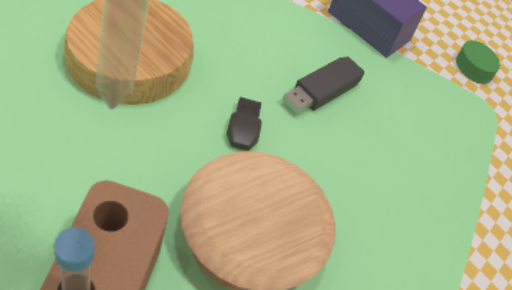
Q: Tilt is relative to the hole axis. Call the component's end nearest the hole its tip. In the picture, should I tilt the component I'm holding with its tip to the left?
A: No
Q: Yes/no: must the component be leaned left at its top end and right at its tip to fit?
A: yes
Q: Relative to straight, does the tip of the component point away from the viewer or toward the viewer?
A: away
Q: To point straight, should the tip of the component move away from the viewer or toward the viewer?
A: toward
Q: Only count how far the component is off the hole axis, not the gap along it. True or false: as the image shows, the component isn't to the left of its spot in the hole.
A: False
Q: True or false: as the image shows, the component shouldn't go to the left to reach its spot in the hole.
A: True
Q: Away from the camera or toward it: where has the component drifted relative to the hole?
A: Toward it
